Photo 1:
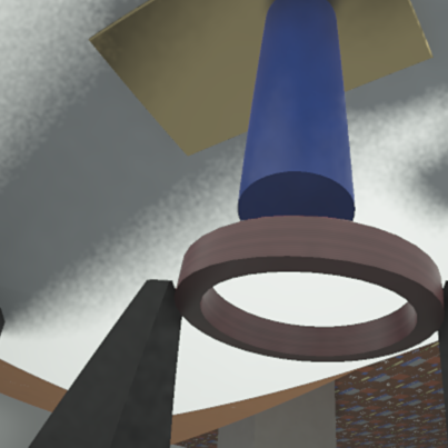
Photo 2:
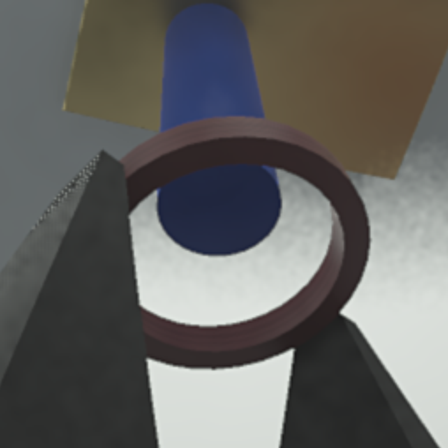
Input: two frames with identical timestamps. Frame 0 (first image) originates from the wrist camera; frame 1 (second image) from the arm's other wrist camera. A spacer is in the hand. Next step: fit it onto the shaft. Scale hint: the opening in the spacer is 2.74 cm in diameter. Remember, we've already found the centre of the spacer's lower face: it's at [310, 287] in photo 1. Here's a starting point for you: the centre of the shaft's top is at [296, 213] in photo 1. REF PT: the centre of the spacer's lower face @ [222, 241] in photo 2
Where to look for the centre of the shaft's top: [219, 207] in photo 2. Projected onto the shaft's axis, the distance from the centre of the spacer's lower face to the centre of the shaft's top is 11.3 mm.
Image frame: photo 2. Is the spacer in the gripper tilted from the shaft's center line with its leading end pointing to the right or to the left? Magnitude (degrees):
Left, 6°

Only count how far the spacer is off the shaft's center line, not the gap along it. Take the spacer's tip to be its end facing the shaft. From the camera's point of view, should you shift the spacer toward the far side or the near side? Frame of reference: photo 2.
The far side

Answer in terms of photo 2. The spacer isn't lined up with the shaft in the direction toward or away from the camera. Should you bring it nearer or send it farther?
Farther

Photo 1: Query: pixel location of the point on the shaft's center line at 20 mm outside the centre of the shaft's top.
[293, 341]

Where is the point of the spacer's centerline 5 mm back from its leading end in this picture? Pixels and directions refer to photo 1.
[307, 322]

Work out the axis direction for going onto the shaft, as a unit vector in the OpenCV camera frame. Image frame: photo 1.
[0.00, -0.67, 0.74]

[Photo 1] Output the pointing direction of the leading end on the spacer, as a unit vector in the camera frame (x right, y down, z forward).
[0.07, -0.73, 0.68]

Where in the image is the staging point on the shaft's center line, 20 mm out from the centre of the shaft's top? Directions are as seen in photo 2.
[227, 306]

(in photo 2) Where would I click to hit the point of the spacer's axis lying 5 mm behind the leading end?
[229, 266]

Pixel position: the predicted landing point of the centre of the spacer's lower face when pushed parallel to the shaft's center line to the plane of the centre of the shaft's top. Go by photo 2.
[218, 190]

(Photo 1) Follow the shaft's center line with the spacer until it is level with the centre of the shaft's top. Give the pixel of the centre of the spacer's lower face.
[310, 222]

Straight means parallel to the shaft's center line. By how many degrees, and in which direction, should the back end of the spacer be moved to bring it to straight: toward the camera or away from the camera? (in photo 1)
5°, toward the camera

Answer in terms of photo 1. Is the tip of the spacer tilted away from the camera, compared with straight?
No
